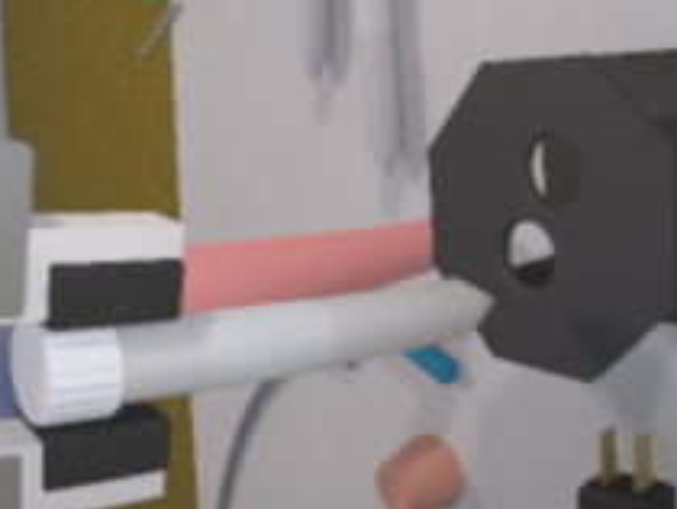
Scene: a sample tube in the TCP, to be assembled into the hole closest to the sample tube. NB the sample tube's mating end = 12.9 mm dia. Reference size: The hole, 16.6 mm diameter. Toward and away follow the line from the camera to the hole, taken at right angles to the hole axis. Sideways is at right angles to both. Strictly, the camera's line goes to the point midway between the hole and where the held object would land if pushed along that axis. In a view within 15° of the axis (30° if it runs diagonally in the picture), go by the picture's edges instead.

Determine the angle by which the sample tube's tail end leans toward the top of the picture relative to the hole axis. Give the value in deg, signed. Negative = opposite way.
+4
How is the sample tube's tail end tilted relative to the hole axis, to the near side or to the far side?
Near side
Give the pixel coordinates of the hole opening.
[525, 257]
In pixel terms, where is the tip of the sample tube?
[487, 302]
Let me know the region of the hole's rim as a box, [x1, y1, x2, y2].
[499, 222, 552, 291]
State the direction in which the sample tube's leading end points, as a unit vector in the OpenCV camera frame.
[0.81, 0.06, 0.58]
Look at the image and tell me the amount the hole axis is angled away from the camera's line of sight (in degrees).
43°
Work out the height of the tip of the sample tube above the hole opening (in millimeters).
15 mm
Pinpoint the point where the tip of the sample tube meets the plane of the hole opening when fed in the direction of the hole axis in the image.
[530, 287]
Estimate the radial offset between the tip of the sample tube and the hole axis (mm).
7 mm
